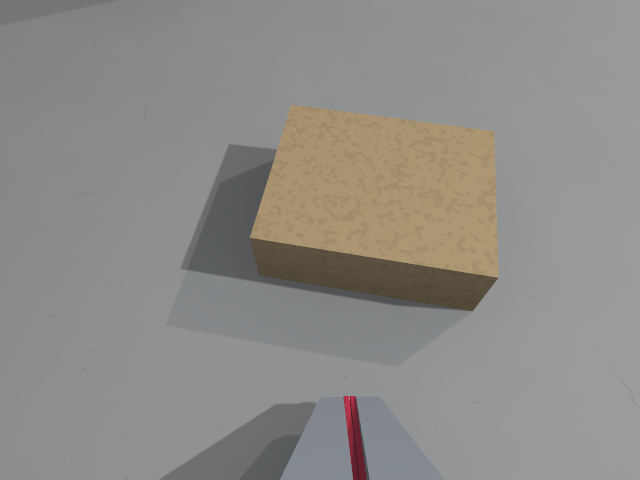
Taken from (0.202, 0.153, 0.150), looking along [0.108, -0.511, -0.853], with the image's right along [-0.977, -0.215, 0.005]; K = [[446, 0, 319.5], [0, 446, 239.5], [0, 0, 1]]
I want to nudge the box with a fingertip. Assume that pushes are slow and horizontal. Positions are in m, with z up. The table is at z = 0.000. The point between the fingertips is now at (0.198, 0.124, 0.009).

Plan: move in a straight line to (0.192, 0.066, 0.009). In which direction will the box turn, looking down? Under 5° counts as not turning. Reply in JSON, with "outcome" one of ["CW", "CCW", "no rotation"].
{"outcome": "CCW"}

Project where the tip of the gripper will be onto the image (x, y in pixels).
(395, 247)

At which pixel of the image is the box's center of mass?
(377, 202)

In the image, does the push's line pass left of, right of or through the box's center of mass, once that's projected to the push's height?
Right of it
